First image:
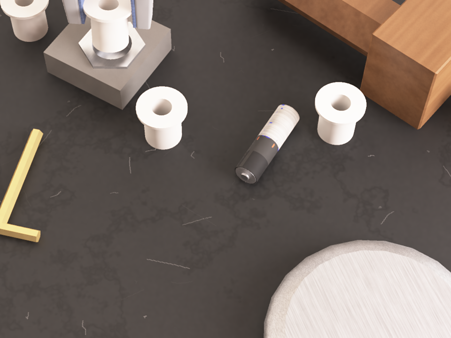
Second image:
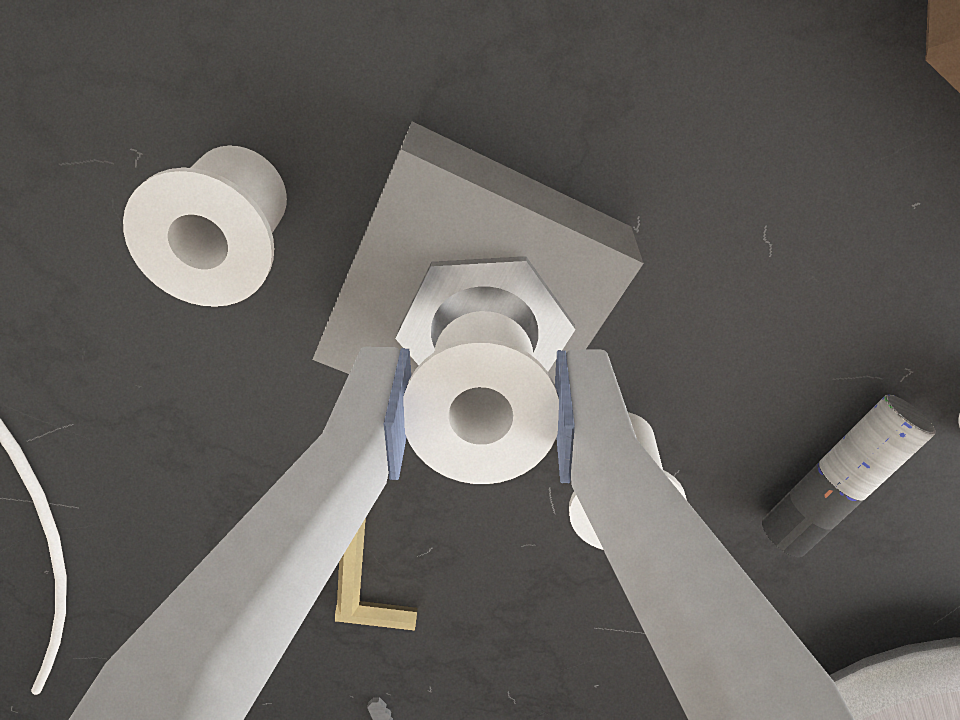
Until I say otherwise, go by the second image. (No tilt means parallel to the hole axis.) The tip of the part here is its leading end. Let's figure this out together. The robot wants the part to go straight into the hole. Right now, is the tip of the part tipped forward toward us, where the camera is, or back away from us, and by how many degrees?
Back away from us, 11 degrees.

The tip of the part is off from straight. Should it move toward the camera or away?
toward

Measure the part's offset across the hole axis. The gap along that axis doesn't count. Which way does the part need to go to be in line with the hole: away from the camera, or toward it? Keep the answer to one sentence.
It needs to go toward the camera.

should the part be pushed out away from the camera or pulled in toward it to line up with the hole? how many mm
pulled in toward the camera, 2.5 mm
